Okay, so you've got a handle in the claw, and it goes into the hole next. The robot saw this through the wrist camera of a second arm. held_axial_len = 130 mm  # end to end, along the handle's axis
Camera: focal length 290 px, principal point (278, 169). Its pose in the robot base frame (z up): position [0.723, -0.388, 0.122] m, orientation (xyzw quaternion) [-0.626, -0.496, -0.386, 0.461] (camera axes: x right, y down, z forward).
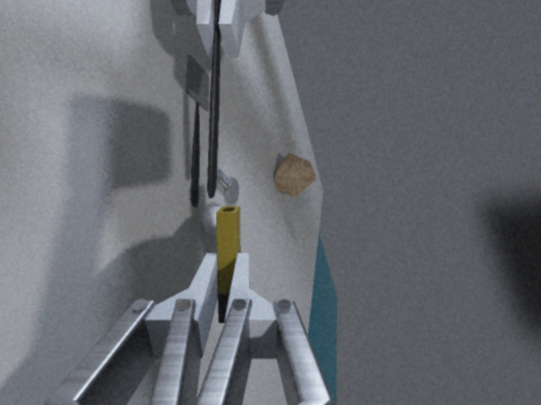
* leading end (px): (211, 197)
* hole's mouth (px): (228, 209)
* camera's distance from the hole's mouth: 13.4 cm
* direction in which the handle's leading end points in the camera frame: [-0.06, 0.99, 0.11]

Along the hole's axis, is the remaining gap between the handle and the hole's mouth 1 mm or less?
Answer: no
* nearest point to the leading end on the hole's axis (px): (228, 197)
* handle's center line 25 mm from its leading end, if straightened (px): (210, 142)
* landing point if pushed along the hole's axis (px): (211, 208)

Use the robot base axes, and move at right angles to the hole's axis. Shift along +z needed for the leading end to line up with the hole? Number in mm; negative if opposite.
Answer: +7.7

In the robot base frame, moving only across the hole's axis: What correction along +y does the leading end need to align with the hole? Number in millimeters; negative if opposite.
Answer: +1.1

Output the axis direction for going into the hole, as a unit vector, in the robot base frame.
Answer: [0.98, 0.00, -0.22]

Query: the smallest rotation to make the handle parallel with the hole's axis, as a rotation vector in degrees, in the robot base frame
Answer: [0, -4, 0]

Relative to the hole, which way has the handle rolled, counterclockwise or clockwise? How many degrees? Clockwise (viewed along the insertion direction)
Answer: 2 degrees clockwise

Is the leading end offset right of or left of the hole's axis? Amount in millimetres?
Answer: 7.6 mm left

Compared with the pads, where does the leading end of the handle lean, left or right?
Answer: left
